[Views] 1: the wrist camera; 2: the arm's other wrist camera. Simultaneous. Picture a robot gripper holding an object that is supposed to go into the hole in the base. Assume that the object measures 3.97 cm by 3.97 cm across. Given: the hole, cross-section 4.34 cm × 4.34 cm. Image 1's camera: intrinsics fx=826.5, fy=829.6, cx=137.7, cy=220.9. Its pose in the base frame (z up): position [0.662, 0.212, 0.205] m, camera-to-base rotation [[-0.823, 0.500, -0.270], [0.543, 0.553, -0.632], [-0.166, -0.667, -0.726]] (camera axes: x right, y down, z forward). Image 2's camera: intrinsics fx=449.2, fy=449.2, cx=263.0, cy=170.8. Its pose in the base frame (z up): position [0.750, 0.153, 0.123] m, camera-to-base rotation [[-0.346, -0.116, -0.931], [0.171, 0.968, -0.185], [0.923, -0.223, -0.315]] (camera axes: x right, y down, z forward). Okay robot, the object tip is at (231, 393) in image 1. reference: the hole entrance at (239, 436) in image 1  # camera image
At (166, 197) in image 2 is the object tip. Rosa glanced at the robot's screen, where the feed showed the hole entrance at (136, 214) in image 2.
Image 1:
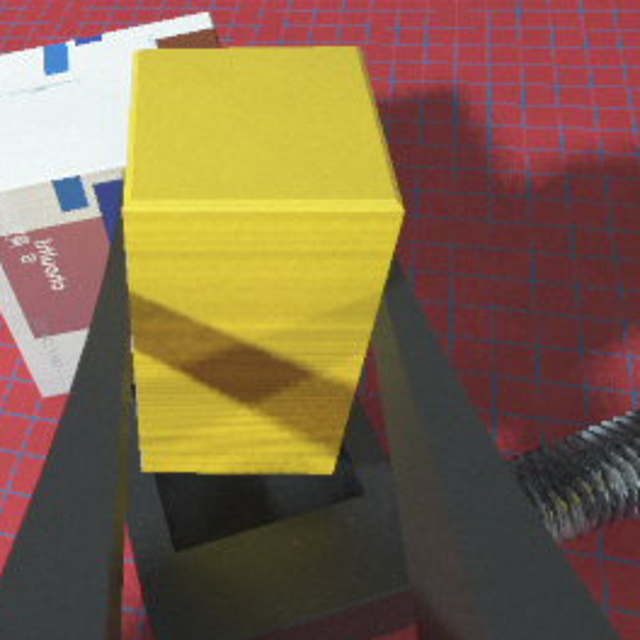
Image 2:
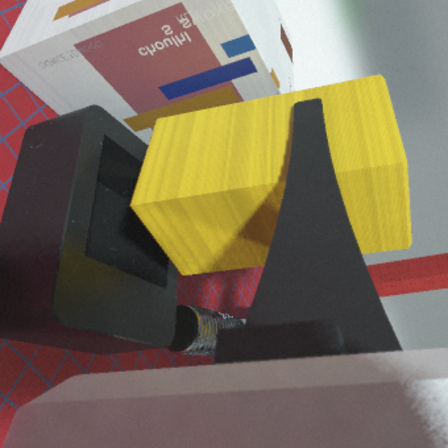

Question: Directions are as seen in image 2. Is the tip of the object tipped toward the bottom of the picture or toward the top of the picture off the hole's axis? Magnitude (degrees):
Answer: 4° up

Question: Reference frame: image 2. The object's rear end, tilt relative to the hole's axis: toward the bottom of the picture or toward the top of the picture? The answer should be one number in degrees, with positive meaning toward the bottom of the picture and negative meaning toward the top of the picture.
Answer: 4

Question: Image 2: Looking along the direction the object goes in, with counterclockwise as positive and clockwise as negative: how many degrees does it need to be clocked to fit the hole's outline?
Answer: 15°

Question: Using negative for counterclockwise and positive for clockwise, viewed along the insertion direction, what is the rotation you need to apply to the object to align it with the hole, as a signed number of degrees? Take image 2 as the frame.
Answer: -15°

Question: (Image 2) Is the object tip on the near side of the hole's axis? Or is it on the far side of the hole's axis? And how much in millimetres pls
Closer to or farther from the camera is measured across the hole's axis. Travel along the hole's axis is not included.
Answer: 3 mm to the far side

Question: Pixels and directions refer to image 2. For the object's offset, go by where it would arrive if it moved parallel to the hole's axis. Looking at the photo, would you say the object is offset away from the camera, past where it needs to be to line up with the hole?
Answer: Yes

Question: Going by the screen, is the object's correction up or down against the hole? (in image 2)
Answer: The correction is down on the screen.

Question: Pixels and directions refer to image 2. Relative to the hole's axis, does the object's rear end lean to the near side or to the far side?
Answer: Far side

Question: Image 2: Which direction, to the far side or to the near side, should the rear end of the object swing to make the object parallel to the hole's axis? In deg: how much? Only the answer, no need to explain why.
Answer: 6° to the near side
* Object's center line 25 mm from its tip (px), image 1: (236, 327)
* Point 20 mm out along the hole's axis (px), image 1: (232, 391)
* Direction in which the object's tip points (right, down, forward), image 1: [0.04, 0.69, 0.72]
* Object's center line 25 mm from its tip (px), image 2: (233, 186)
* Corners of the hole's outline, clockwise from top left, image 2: (104, 133), (173, 186), (166, 289), (84, 255)
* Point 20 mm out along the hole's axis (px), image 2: (185, 203)
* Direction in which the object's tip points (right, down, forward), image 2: [-0.97, 0.16, 0.21]
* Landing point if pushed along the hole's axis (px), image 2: (138, 204)
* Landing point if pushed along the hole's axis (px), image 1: (235, 419)

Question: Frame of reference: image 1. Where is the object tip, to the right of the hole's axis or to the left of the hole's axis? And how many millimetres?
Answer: 0 mm
